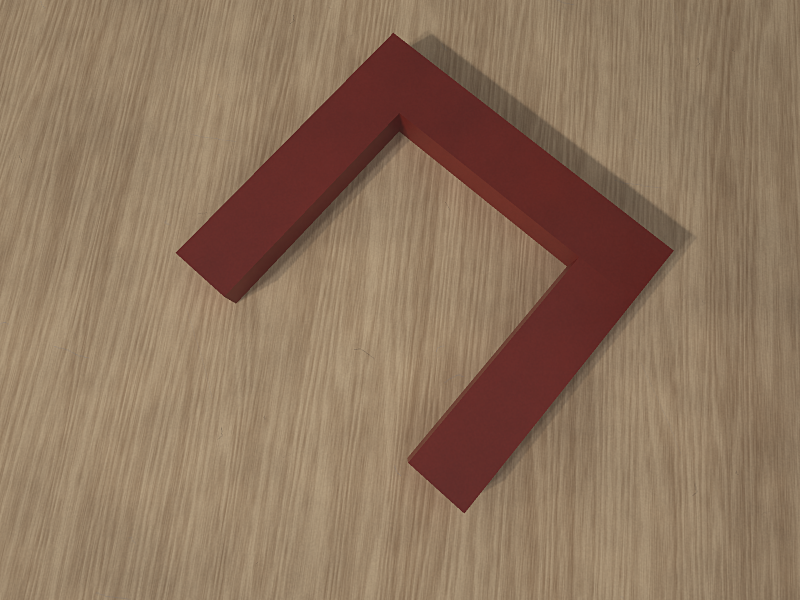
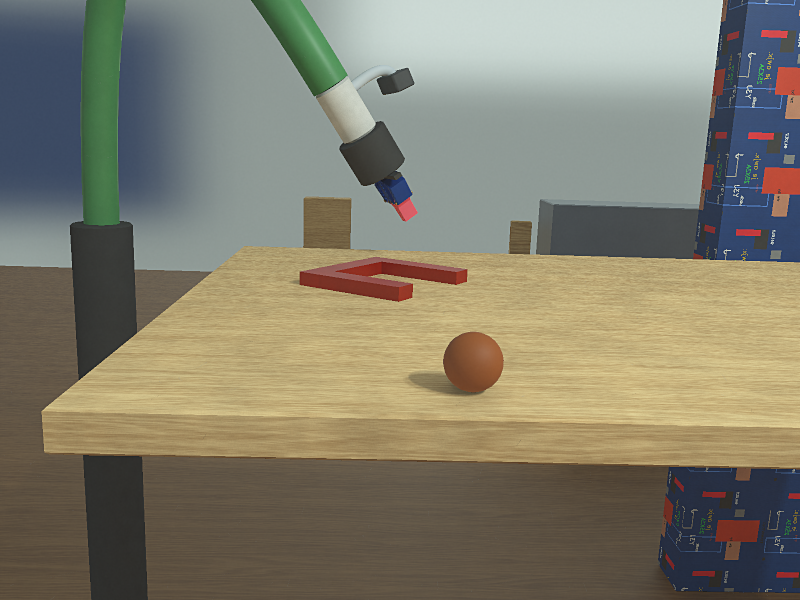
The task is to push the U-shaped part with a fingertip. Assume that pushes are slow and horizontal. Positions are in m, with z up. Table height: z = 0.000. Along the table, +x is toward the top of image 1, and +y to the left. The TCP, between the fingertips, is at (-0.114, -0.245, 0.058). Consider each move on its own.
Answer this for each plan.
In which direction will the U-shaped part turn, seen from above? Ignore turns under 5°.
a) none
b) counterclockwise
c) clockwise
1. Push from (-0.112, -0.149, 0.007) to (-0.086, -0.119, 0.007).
a
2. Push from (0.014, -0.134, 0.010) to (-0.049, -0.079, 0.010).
a
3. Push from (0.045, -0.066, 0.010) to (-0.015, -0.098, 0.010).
a
